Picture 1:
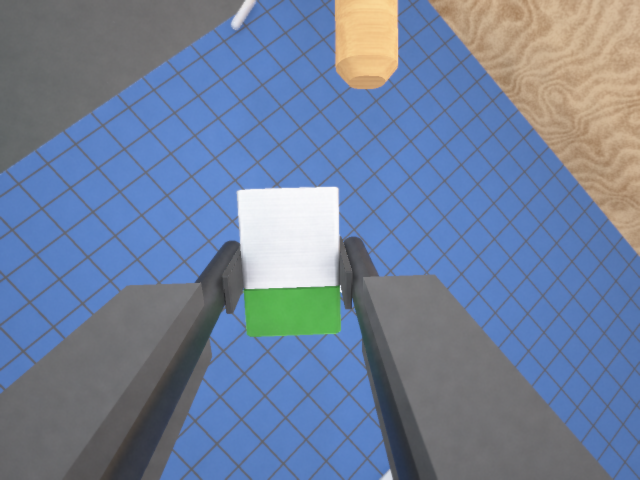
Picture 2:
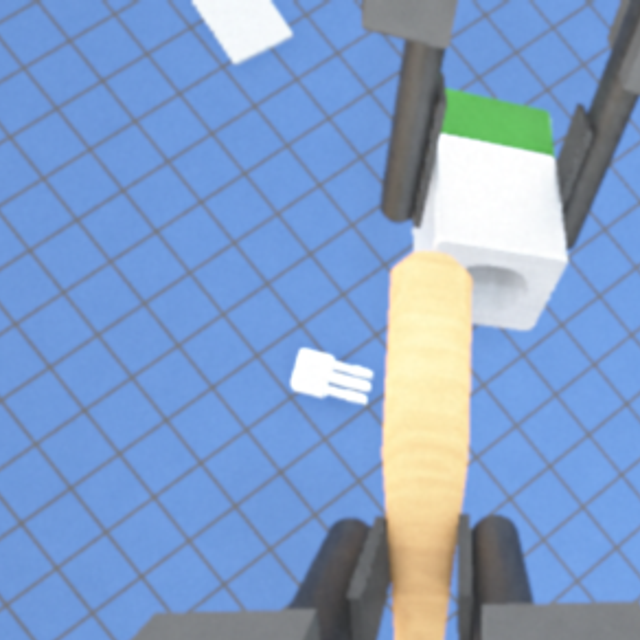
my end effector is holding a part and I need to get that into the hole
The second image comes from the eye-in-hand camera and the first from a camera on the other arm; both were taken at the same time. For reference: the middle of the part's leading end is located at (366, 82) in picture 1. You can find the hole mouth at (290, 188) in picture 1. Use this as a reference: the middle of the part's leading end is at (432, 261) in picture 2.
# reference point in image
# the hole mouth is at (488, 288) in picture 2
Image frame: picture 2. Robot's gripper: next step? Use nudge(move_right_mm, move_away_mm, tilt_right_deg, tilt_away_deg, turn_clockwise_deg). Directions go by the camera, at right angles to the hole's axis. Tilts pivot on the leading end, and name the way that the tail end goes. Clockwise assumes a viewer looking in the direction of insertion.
nudge(13.1, 43.4, 4, -9, 1)

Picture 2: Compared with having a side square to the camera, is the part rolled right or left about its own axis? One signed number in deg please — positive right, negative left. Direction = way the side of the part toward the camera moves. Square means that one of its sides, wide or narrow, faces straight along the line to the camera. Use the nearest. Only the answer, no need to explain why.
9

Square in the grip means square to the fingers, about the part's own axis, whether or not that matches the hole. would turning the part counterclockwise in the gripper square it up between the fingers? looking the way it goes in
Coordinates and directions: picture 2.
yes

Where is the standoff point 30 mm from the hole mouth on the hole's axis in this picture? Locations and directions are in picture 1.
(286, 109)

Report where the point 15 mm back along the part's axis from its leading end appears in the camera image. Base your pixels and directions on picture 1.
(366, 27)

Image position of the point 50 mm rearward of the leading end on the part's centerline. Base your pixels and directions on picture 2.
(424, 492)

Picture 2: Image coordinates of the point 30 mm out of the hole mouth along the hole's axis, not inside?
(494, 380)

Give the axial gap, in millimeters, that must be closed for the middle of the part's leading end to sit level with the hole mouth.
28 mm

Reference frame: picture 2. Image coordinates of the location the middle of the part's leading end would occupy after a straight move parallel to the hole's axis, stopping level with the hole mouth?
(429, 160)

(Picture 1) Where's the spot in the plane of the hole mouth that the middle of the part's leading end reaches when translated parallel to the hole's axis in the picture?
(367, 187)

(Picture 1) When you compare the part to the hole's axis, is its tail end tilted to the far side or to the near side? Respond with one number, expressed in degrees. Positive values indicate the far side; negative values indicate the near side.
10

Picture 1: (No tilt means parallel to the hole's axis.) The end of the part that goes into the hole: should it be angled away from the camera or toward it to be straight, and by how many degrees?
Away from the camera, 10°
